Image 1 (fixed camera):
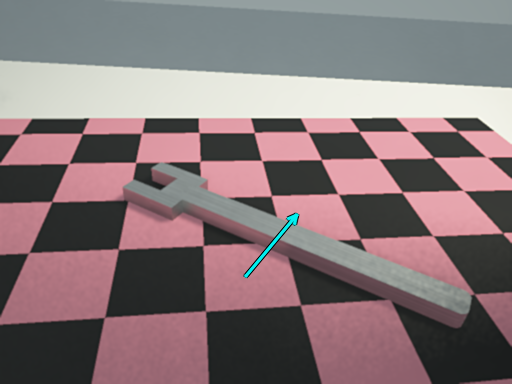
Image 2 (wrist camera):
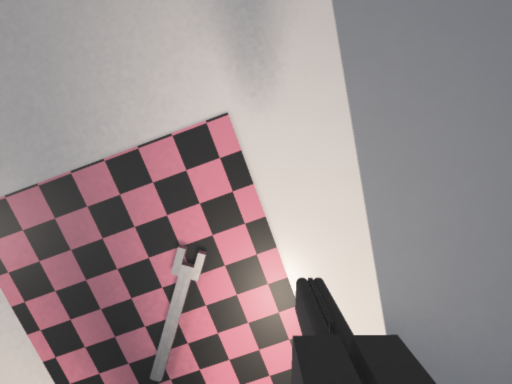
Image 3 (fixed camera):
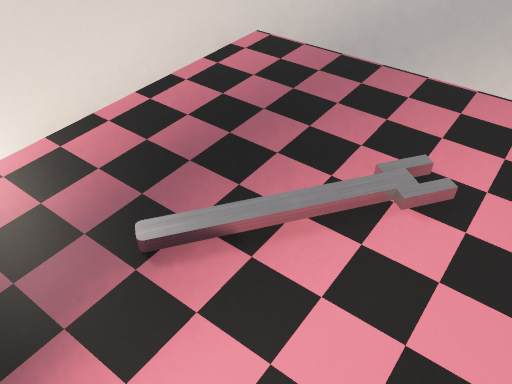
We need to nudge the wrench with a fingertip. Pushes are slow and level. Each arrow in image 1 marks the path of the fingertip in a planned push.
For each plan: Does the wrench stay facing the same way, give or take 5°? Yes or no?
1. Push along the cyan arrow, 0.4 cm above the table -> No
